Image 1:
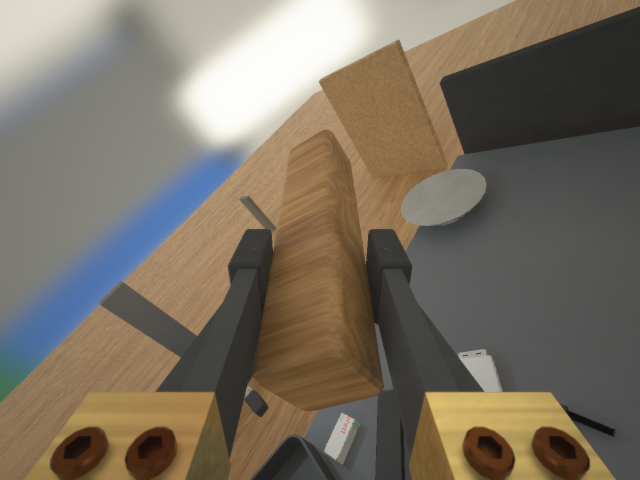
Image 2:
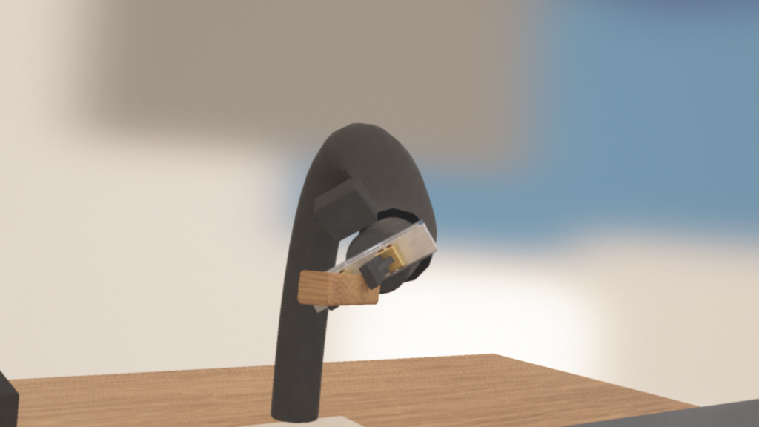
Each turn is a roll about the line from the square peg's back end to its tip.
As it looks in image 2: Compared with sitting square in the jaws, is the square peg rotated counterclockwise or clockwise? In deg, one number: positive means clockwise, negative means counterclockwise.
32

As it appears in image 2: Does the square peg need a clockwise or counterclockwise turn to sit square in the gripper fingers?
counterclockwise

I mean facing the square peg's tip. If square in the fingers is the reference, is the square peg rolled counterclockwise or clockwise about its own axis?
clockwise
